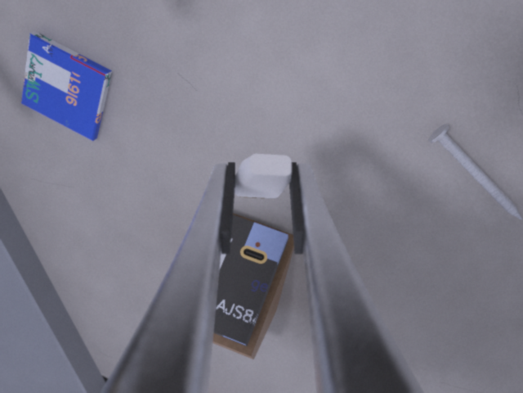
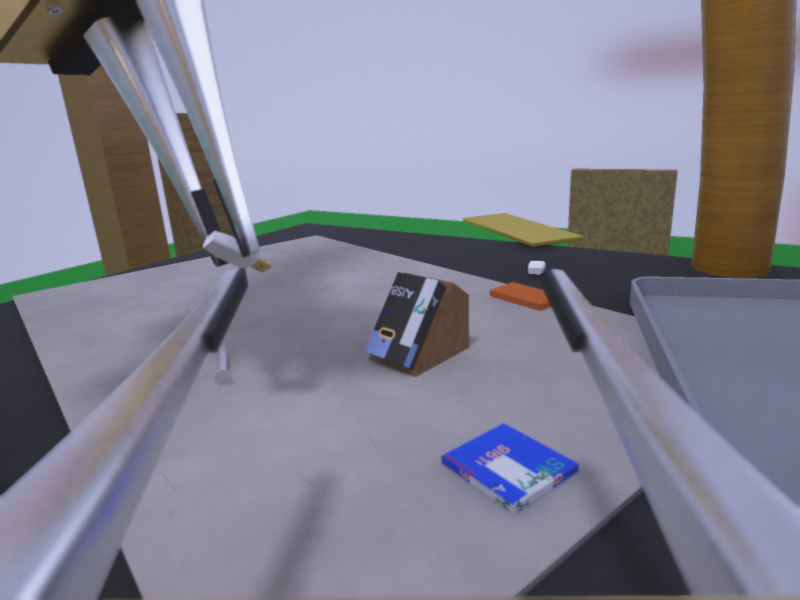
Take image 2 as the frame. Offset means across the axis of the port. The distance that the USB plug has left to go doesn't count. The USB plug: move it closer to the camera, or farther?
Closer

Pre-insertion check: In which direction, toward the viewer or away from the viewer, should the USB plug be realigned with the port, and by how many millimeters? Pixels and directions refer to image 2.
Toward the viewer, 5.2 mm

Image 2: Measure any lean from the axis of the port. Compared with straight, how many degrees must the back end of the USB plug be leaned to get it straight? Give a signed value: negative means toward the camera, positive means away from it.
-14°

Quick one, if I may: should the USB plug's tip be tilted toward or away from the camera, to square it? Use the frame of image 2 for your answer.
Away

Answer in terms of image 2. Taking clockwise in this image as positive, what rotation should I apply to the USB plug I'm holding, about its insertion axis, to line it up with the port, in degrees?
+22°

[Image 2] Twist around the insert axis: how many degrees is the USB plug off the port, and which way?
22°, counterclockwise
